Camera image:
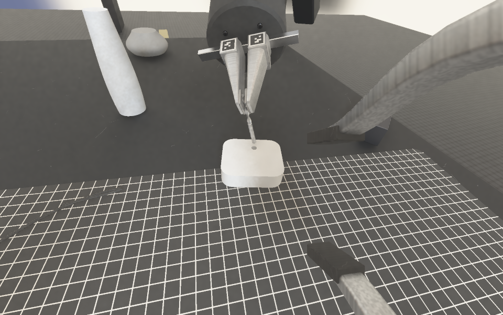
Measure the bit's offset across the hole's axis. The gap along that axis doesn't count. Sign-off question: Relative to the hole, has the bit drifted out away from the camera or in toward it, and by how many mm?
Out away from the camera, 7 mm
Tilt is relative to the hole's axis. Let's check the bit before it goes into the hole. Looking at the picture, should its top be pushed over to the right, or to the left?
Right
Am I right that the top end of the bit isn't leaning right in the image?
Yes
